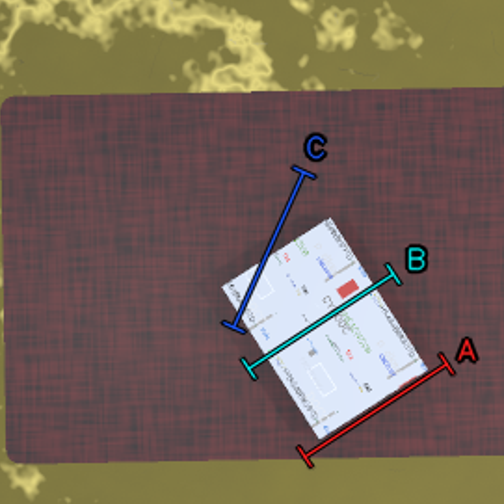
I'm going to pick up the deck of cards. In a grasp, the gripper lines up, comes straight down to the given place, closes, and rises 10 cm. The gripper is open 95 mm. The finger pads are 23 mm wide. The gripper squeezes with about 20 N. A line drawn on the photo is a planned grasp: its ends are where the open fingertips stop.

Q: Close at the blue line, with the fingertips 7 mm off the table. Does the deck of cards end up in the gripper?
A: No.
